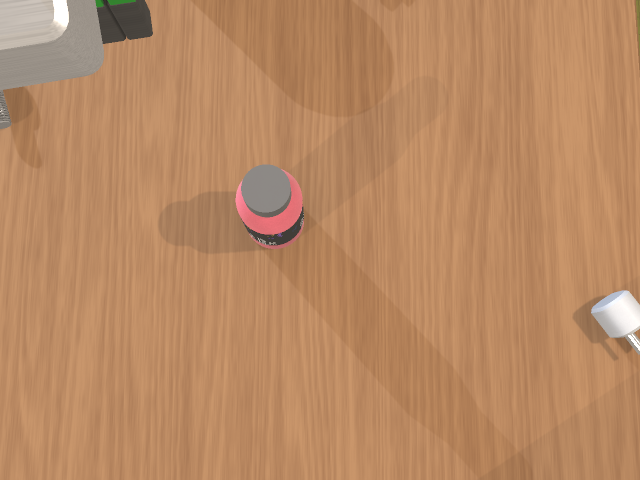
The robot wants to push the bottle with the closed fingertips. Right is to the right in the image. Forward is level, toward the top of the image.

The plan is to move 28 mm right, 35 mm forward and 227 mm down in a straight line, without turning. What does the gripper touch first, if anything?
Nothing
